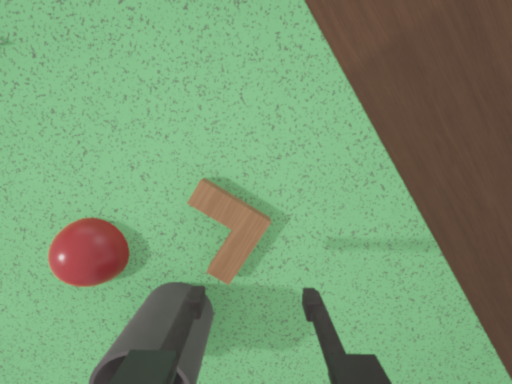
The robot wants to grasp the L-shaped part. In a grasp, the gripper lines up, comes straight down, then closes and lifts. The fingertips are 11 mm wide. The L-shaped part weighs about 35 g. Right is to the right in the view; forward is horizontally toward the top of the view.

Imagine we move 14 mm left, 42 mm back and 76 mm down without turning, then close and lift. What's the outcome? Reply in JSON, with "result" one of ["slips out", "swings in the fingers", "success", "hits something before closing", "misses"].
{"result": "slips out"}

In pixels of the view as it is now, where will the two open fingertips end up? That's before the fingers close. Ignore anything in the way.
(210, 282) and (272, 283)

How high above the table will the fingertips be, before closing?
9 mm
